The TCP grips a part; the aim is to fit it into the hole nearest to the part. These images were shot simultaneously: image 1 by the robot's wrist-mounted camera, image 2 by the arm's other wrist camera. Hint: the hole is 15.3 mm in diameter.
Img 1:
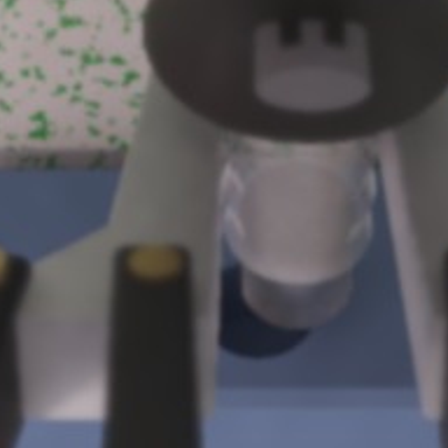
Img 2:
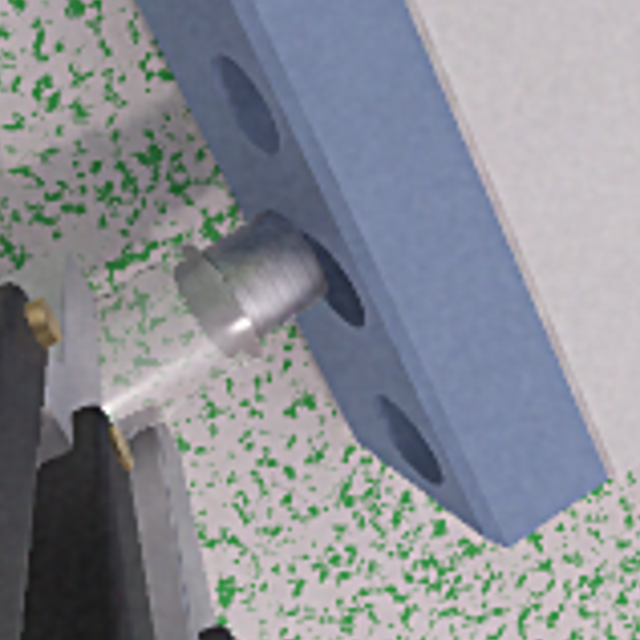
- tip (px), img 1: (295, 284)
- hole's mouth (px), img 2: (329, 279)
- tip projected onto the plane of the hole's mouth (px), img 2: (307, 245)
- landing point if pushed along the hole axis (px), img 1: (295, 293)
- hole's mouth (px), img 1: (257, 307)
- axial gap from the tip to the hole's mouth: 2 mm
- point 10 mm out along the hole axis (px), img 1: (258, 258)

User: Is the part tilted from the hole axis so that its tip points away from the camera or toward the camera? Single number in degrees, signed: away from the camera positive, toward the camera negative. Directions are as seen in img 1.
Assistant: 0

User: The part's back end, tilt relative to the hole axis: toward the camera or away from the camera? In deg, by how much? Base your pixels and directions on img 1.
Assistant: 0°
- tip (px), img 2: (296, 252)
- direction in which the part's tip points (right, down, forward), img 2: [0.85, -0.51, 0.14]
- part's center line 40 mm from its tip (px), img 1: (302, 63)
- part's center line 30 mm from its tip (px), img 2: (110, 370)
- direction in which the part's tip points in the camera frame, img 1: [0.00, 0.80, 0.60]

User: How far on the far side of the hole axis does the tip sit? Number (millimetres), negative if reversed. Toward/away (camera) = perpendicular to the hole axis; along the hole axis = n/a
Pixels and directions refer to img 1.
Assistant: 2

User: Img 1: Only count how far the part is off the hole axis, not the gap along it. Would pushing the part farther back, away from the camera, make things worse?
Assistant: Yes
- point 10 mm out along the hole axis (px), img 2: (268, 318)

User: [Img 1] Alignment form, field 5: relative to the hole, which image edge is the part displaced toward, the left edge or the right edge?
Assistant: Right edge

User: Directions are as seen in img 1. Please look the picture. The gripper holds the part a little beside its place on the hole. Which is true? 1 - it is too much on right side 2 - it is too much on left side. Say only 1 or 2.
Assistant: 1
